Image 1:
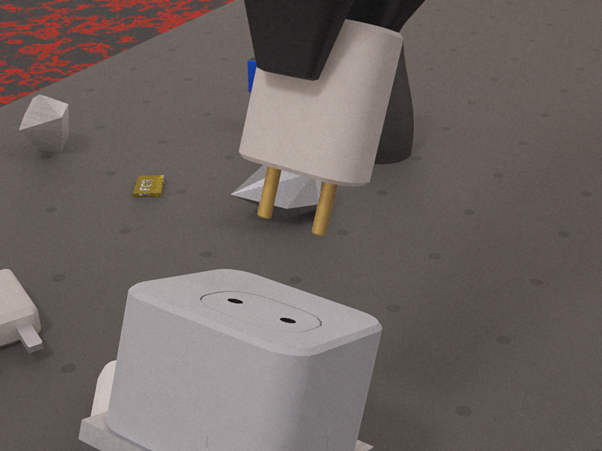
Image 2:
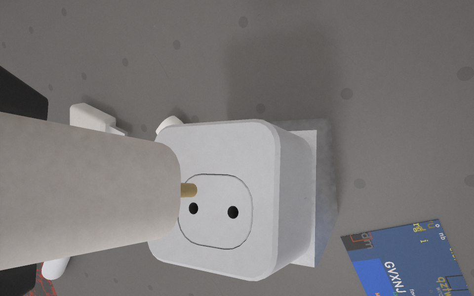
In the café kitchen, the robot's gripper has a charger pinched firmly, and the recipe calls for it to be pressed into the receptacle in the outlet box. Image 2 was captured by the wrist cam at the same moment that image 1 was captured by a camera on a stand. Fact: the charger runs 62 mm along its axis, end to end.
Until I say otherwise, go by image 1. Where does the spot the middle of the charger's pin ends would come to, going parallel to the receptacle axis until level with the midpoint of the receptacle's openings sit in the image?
[274, 306]

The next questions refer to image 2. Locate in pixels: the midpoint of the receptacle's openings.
[212, 210]

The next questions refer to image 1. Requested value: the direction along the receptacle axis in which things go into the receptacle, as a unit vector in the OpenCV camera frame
[-0.20, 0.96, 0.17]

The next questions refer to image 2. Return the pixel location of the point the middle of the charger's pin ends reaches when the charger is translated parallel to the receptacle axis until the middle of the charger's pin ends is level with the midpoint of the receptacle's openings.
[212, 189]

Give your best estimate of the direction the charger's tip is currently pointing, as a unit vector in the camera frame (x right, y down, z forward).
[0.48, 0.11, 0.87]

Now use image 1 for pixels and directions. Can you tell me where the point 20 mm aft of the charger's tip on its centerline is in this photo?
[305, 160]

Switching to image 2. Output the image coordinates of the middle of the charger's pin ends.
[169, 190]

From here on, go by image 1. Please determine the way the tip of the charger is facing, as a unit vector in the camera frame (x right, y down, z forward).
[-0.22, 0.96, 0.18]

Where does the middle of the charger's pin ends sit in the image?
[290, 225]

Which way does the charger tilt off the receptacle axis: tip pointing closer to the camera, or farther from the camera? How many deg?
0°

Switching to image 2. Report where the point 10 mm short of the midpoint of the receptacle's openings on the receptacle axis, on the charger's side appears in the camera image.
[197, 211]

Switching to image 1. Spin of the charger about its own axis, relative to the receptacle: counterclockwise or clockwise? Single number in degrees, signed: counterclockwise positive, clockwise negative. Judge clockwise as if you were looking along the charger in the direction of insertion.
3

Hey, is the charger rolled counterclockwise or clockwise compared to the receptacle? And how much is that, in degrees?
3° counterclockwise

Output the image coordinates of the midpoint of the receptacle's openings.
[261, 310]

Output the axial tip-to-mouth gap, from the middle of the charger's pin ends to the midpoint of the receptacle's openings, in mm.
25.6

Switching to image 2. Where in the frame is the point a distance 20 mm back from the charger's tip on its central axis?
[120, 190]

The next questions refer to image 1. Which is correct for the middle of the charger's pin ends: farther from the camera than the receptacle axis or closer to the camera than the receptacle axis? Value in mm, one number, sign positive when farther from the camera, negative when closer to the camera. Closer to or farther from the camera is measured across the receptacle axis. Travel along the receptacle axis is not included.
7.2

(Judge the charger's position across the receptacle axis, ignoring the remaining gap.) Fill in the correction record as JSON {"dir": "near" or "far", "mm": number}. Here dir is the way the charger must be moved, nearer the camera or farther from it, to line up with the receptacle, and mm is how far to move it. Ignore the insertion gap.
{"dir": "near", "mm": 7.2}

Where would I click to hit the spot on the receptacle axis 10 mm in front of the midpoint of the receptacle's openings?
[267, 278]
